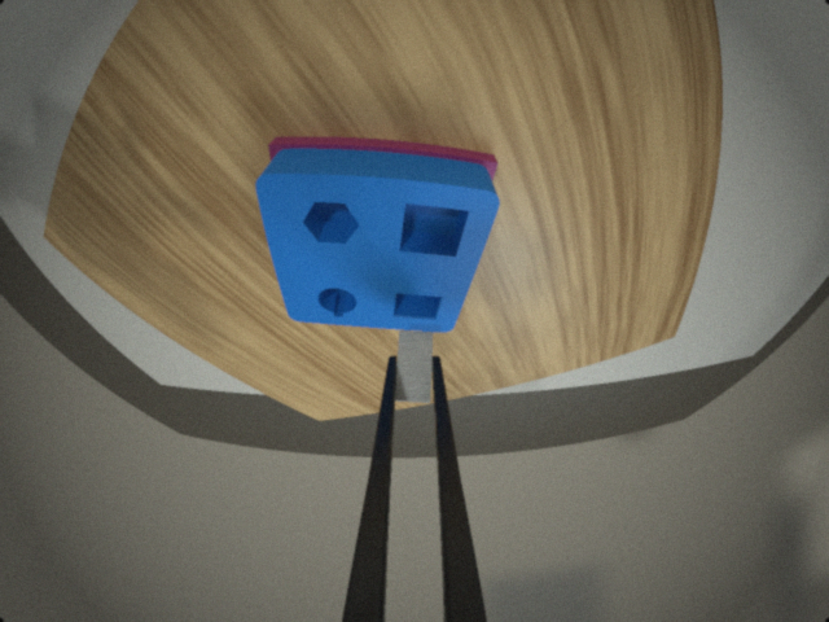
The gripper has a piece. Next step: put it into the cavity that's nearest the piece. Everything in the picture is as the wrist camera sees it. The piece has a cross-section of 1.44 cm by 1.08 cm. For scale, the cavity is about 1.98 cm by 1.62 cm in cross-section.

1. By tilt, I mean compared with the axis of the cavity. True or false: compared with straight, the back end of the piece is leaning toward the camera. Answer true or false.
false
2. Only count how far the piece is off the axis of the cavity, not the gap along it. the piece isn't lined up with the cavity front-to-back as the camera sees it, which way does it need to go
forward, toward the camera
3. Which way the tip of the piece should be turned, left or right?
It should be turned to the left.
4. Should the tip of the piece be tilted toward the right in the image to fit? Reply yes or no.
no
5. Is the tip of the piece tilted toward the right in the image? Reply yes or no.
yes
